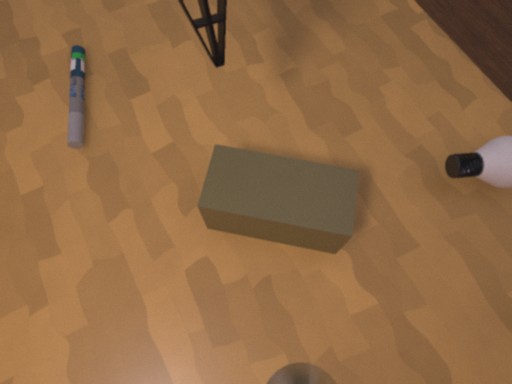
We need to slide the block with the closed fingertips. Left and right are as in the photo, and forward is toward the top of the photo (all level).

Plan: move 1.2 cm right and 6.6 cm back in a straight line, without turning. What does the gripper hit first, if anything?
Nothing
